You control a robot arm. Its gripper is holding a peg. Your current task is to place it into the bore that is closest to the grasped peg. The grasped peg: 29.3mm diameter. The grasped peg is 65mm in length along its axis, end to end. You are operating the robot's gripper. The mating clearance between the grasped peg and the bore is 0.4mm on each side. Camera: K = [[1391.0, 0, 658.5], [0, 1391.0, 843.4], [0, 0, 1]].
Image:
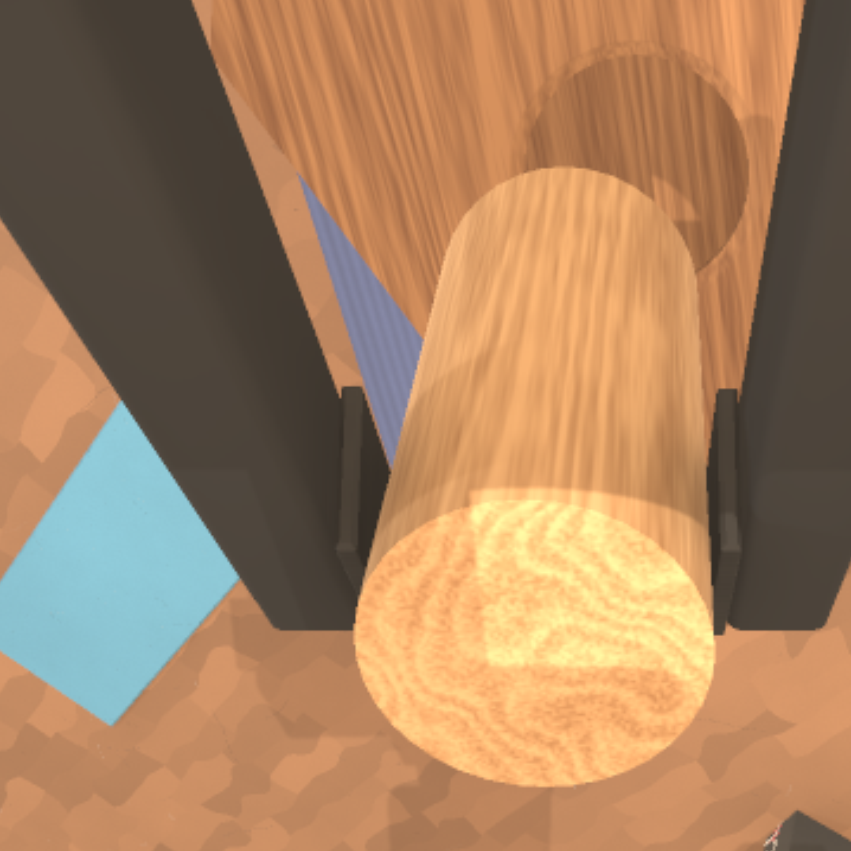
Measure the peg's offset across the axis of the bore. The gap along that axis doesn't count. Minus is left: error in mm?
-8.2 mm
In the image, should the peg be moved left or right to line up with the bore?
Right
